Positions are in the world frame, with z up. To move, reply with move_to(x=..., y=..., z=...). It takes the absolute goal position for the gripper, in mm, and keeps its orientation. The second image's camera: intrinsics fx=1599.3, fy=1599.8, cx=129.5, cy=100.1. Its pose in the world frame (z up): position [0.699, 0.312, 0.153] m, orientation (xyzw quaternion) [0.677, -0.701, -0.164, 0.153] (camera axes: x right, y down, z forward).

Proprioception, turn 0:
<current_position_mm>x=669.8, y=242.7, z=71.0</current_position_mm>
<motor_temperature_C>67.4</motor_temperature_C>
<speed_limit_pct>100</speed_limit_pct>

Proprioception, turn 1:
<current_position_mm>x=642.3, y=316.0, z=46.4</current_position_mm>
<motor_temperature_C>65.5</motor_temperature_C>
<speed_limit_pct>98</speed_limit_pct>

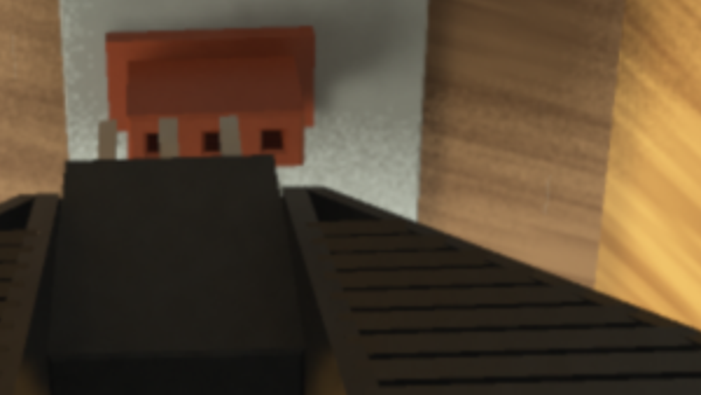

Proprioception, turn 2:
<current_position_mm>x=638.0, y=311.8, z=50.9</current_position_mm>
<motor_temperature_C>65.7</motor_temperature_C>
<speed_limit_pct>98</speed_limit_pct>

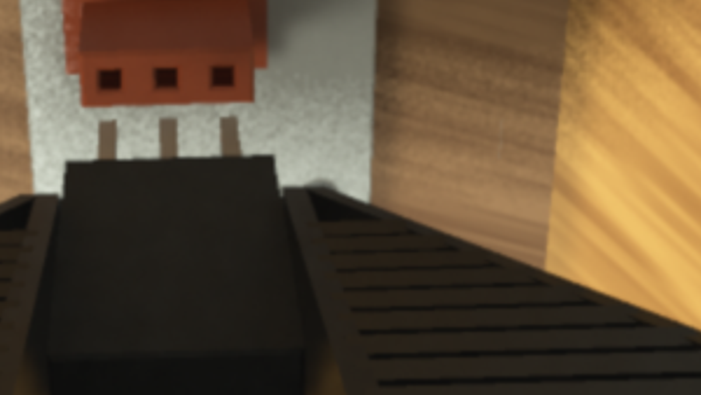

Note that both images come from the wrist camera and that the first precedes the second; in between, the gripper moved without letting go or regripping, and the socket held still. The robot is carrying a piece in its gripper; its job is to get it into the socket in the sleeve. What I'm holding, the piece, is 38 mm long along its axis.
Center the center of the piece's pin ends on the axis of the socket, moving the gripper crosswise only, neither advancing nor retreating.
move_to(x=638.0, y=311.8, z=50.9)
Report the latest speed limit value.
98%
